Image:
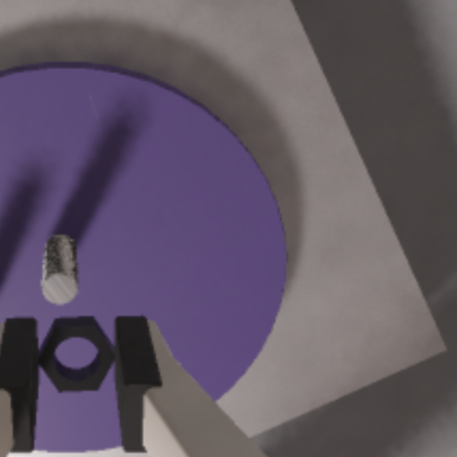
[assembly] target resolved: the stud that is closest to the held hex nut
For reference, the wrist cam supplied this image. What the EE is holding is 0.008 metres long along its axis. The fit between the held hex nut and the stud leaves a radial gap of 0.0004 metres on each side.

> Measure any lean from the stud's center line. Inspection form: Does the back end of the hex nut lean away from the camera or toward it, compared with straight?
The back end leans 16° toward the camera.
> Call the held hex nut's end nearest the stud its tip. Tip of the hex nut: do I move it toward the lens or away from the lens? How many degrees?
Toward the lens, 16°
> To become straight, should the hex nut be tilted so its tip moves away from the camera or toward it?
It should be tilted so its tip moves toward the camera.
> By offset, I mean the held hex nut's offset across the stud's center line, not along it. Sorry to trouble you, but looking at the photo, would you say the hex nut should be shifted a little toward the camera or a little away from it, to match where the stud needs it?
toward
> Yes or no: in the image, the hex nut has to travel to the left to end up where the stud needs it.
Yes
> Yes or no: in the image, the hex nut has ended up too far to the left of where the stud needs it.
No
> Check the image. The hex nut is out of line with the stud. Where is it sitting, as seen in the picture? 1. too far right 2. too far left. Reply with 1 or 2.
1
